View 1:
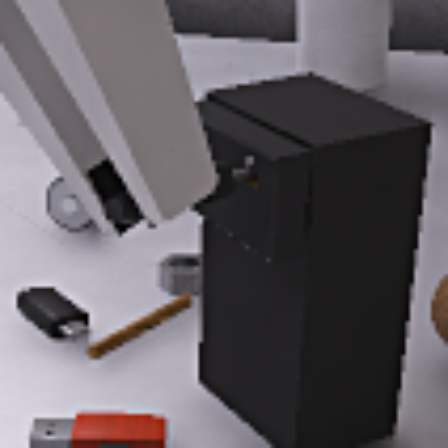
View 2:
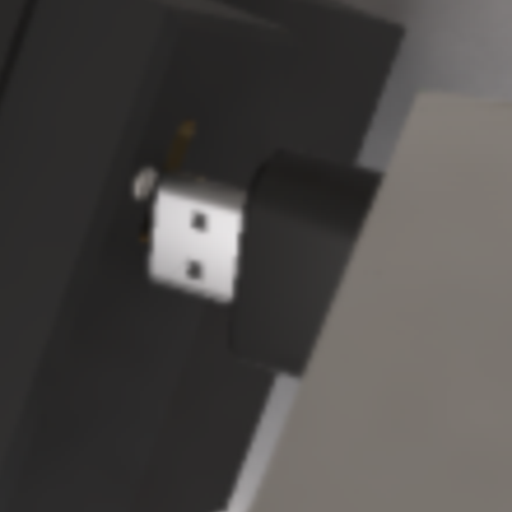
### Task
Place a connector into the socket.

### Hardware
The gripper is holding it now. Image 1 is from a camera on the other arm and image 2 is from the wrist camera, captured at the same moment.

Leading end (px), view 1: (241, 174)
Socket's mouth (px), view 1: (249, 177)
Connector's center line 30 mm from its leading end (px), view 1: (137, 203)
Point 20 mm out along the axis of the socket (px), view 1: (175, 193)
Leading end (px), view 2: (158, 224)
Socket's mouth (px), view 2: (166, 181)
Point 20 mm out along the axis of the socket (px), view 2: (439, 294)
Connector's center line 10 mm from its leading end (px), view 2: (299, 264)
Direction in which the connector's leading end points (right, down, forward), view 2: [-0.95, -0.26, 0.18]
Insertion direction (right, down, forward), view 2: [-0.91, -0.36, 0.19]
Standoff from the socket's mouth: 0.5 mm
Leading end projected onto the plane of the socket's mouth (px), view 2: (151, 221)
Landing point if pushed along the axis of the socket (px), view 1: (243, 174)

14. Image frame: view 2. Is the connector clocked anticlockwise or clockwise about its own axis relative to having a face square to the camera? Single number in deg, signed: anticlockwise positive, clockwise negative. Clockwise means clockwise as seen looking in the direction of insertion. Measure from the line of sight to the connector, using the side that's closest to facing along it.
30

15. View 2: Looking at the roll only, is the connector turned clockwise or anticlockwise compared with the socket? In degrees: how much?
Anticlockwise, 23 degrees

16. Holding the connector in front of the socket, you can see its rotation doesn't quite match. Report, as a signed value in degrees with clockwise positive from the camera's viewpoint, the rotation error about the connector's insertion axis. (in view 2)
-23 degrees

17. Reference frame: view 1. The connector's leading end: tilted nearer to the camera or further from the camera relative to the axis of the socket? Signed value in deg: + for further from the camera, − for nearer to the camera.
6

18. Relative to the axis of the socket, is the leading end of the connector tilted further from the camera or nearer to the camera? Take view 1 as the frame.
Further

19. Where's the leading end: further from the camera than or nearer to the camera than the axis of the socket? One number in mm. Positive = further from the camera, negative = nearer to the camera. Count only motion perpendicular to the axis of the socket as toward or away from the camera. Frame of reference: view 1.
2.6

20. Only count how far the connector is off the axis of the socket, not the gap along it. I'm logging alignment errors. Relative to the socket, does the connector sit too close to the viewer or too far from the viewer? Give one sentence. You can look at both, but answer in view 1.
It sits too far from the viewer.
